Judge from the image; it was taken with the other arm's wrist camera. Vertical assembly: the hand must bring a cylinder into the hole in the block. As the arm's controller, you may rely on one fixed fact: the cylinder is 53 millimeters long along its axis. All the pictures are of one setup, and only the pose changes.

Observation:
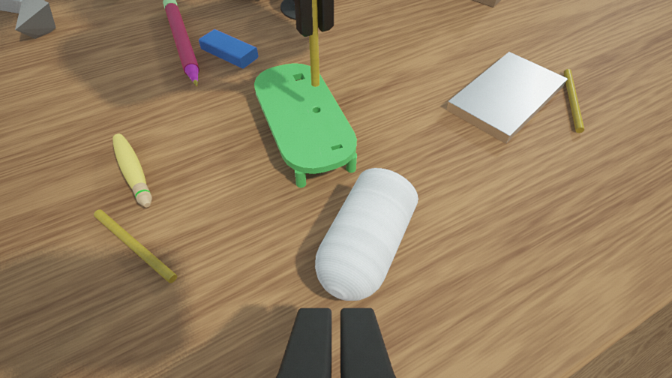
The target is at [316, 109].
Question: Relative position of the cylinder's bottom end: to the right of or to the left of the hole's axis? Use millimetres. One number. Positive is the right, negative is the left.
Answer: 0
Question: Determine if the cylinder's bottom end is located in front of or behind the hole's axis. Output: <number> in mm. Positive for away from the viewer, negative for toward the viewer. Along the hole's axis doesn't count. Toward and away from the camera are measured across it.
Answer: 0
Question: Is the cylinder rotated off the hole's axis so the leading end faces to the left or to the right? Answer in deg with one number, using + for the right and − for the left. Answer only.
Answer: 0.0
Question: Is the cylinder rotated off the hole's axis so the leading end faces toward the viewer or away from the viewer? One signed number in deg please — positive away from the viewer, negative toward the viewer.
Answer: 0.0

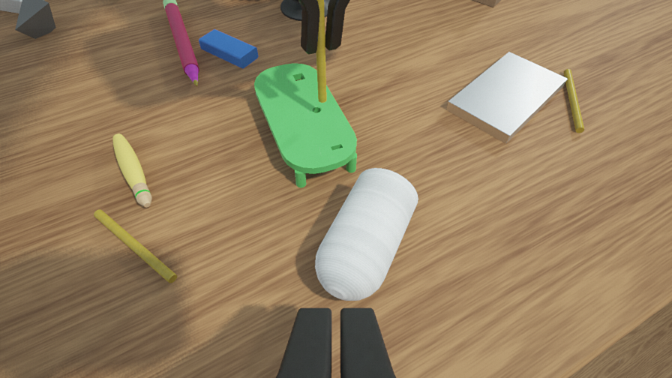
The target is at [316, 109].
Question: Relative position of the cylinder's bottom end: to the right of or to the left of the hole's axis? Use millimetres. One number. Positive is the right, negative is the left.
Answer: 3
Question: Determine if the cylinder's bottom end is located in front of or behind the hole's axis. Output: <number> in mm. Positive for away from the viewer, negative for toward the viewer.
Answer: -5
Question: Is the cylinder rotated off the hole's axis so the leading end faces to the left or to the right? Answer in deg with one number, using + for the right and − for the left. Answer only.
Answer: 0.5
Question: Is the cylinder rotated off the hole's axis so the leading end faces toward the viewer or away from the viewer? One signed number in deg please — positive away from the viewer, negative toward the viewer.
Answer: -1.1

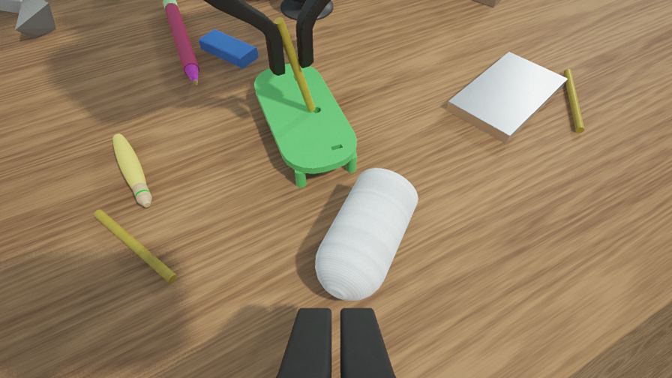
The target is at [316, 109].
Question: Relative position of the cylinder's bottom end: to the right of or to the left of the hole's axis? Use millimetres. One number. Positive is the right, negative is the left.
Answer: -3
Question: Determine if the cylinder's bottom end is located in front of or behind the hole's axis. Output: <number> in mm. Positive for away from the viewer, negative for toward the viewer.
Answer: -1
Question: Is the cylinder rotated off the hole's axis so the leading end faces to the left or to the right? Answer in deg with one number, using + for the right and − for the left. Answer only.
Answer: 12.4
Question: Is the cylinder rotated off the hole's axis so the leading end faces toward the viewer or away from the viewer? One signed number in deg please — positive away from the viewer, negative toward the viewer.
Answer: 5.4

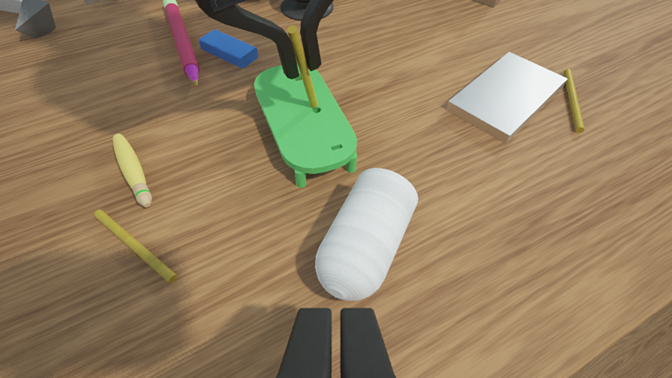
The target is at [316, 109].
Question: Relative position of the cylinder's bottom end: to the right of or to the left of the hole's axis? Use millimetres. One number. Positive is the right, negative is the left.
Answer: -1
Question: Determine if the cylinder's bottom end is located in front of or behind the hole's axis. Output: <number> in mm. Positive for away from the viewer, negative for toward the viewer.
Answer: 3
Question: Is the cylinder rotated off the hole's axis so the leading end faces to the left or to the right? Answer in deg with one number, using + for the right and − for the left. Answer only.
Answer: 8.0
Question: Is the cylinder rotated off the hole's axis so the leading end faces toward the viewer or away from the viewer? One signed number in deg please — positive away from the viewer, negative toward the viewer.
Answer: 14.3

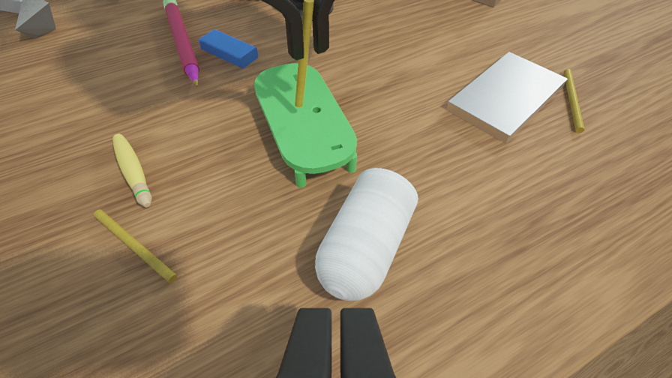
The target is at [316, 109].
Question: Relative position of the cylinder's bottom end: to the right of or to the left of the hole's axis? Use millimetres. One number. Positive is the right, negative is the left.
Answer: -9
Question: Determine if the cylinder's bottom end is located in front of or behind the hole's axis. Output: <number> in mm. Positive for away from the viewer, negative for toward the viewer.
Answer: -4
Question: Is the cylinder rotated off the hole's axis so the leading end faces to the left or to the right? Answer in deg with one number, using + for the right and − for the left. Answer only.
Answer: -8.1
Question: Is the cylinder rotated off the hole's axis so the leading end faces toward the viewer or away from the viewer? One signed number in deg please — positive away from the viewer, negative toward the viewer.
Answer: -2.8

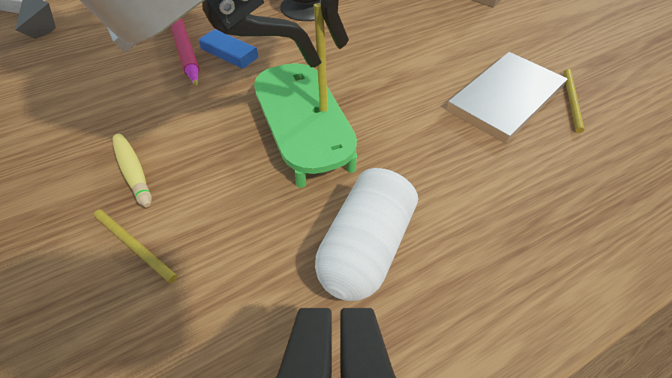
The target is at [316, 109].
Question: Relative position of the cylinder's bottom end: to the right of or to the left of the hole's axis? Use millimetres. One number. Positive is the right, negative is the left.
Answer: 4
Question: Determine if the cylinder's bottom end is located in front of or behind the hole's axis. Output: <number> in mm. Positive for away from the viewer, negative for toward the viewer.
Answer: -1
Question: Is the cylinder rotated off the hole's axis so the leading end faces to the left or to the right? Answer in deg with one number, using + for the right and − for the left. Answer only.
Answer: 1.1
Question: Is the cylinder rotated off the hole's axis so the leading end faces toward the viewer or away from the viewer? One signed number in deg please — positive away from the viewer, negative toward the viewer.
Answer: -7.3

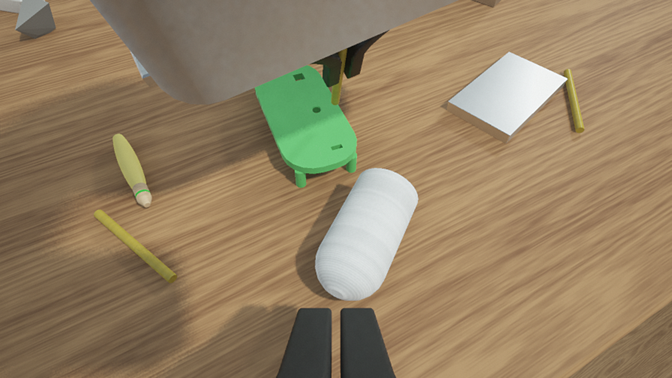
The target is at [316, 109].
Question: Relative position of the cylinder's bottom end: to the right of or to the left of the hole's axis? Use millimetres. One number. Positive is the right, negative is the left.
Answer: 10
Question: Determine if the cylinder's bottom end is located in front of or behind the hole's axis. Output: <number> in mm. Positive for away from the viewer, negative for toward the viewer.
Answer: -4
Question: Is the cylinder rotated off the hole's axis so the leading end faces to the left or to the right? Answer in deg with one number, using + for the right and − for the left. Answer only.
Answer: -2.1
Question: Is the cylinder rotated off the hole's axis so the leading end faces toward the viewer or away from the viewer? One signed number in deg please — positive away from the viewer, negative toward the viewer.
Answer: 26.1

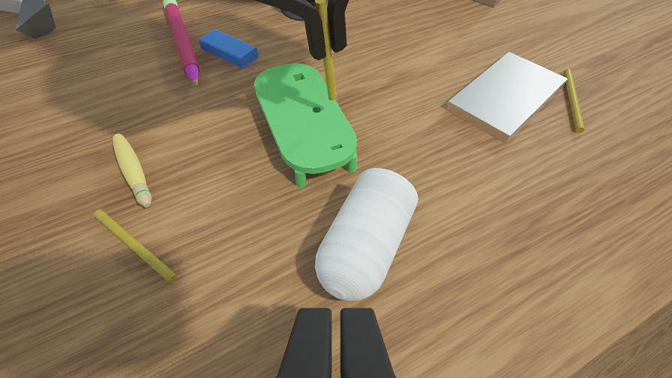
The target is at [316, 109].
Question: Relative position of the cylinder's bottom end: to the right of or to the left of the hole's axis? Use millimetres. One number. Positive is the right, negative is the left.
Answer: 8
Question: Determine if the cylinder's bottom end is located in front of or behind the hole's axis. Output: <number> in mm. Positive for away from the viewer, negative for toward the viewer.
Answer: -5
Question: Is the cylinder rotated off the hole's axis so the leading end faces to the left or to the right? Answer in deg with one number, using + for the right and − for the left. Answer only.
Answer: 5.1
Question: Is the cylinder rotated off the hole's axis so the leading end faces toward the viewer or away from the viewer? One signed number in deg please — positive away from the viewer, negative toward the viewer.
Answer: 6.8
